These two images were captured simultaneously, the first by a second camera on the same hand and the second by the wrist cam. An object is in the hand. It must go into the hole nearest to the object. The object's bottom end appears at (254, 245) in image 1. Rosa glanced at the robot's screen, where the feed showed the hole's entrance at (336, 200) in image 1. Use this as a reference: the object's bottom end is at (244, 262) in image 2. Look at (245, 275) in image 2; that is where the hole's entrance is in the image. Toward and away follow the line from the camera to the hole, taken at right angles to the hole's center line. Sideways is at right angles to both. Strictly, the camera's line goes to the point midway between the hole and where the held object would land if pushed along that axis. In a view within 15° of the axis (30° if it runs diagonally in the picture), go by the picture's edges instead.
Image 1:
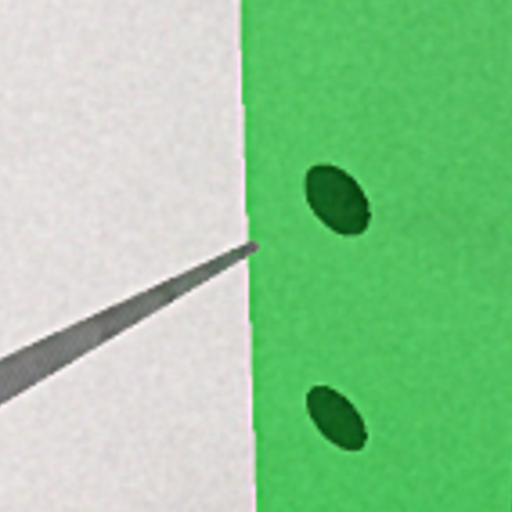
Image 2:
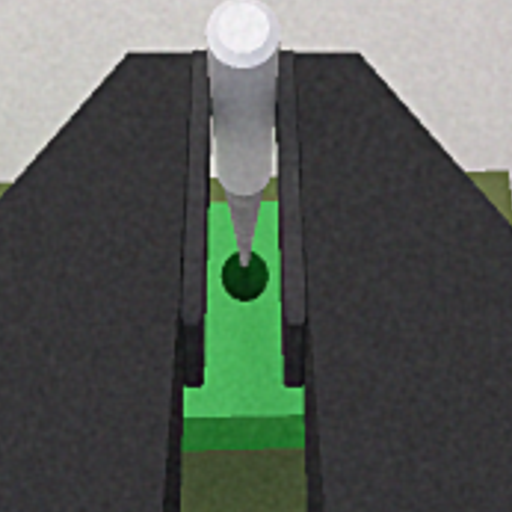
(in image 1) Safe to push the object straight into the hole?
Yes. It's lined up and straight, so slide it straight in.
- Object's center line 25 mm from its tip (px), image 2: (244, 221)
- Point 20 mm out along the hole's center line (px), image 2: (245, 246)
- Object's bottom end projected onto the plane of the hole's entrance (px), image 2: (244, 276)
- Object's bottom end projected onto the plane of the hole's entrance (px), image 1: (337, 201)

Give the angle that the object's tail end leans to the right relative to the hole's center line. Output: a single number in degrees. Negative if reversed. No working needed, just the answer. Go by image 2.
0
